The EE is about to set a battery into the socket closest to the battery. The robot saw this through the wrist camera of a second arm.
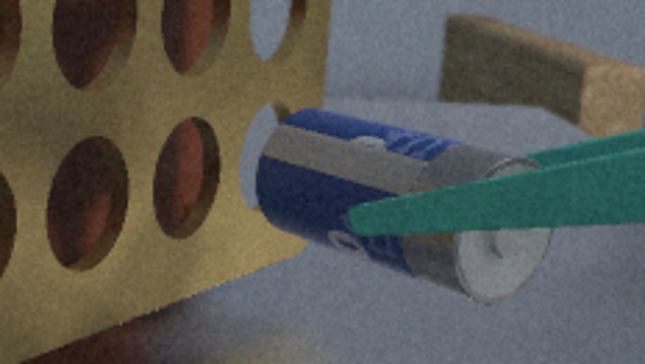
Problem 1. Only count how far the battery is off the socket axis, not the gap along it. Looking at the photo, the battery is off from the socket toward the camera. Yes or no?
No
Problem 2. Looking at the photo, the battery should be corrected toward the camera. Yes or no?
Yes
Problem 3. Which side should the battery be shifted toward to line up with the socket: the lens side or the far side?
the lens side
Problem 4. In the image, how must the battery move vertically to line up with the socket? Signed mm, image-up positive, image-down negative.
-5.7 mm
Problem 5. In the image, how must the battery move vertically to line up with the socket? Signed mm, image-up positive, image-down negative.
-5.7 mm
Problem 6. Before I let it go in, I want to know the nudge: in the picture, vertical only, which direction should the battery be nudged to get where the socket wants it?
Down
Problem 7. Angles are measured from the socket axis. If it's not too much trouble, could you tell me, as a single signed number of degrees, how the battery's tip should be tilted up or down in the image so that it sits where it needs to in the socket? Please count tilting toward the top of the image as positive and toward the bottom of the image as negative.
-6°
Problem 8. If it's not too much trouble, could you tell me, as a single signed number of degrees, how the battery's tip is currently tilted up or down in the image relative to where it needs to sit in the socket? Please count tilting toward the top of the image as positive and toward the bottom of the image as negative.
+6°
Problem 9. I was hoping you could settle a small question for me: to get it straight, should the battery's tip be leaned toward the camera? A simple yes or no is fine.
Yes
